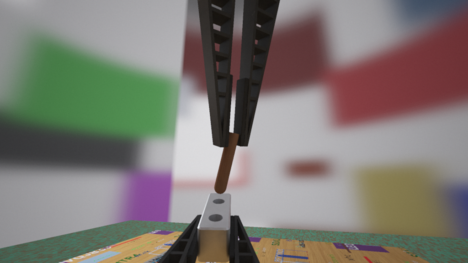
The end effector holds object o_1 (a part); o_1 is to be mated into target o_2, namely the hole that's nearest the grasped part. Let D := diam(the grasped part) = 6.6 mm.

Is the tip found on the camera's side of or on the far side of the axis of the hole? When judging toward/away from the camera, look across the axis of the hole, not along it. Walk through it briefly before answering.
Tip at [218, 193], hole at [215, 217]
Gap along the axis ≈ 10.9 mm
Pushed straight in, it lands at [218, 213]
Its miss has a component of 4.1 px away from the camera
Scale that way ≈ 0.97 px/mm
Offset = 4.1 / 0.97 = 4.2 mm
=> Far side
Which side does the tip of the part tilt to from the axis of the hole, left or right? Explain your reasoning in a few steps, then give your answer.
Tip at [218, 193]
30 mm back along its center line: [232, 138]
If it were straight, that would be at [219, 137]
The difference has a component of 12.8 px right
At about 1.89 px/mm, that's 12.8 / 1.89 = 6.8 mm
Its tail end leans asin(6.8 / 30) = 13° that way, so its tip points left
=> Left
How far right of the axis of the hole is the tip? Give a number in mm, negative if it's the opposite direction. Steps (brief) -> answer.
Tip at [218, 193], hole at [215, 217]
Gap along the axis ≈ 10.9 mm
Pushed straight in, it lands at [218, 213]
Its miss has a component of 2.9 px right
Scale that way ≈ 1.93 px/mm
Offset = 2.9 / 1.93 = 1.5 mm
=> +1.5
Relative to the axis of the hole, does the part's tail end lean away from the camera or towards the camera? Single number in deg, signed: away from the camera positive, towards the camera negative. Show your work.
If it were straight, the part would be seen about 69° from end-on
It's seen about 73° from end-on
Its tail end leans 73 - 69 = 4° away from the camera, so its tip points towards the camera
=> +4
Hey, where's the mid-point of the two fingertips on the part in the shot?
[230, 145]
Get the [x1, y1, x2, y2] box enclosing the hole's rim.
[208, 214, 222, 221]
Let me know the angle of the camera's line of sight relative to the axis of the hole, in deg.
62 degrees
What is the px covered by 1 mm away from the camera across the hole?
1.0
